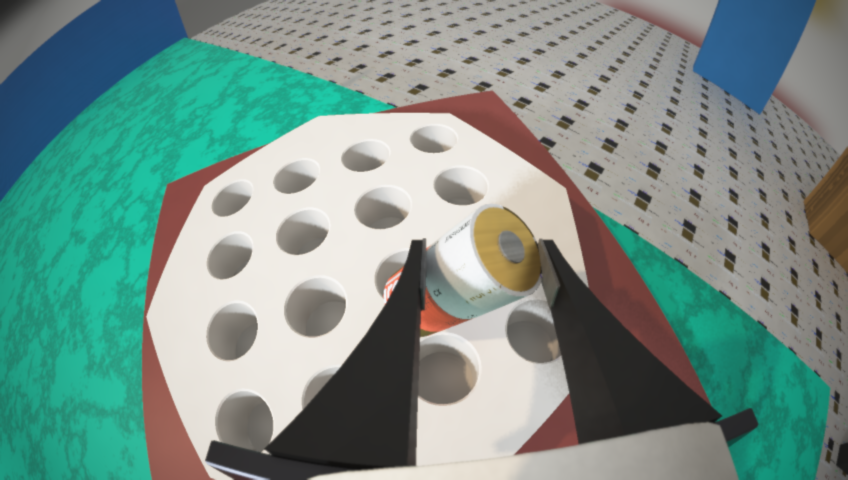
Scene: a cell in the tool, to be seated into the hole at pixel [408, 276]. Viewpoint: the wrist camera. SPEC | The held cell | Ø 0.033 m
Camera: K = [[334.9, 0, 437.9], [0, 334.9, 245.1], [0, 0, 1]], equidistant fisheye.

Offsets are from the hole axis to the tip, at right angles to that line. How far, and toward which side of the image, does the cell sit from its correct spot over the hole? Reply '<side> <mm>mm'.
right 2.1mm

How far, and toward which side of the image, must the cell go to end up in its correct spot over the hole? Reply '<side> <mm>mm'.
left 2.1mm

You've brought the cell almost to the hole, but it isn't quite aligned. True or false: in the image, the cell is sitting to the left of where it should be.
False

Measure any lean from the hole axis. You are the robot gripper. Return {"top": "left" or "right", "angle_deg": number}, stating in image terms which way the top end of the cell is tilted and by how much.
{"top": "right", "angle_deg": 31}

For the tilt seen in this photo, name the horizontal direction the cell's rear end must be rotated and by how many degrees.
Left, 31°

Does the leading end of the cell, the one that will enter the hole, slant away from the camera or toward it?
away

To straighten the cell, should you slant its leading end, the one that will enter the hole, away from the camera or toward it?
toward

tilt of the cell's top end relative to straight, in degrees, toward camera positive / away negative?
+11°

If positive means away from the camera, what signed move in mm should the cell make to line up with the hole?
+24.2 mm

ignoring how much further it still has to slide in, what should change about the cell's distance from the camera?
make it farther

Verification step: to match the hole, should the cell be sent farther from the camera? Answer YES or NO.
YES
